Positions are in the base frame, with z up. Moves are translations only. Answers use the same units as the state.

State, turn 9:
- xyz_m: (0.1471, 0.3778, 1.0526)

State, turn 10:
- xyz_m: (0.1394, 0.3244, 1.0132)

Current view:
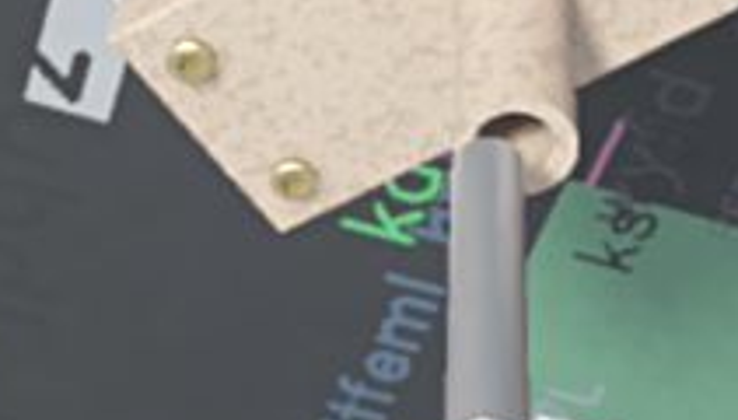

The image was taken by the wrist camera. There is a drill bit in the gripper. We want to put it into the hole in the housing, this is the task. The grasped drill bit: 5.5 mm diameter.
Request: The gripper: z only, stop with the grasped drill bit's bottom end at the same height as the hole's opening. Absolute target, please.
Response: (0.1394, 0.3244, 1.0076)

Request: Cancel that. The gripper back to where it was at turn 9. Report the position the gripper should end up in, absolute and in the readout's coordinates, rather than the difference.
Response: (0.1471, 0.3778, 1.0526)

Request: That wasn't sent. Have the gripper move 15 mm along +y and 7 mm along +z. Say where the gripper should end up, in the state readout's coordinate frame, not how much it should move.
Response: (0.1394, 0.3394, 1.0202)
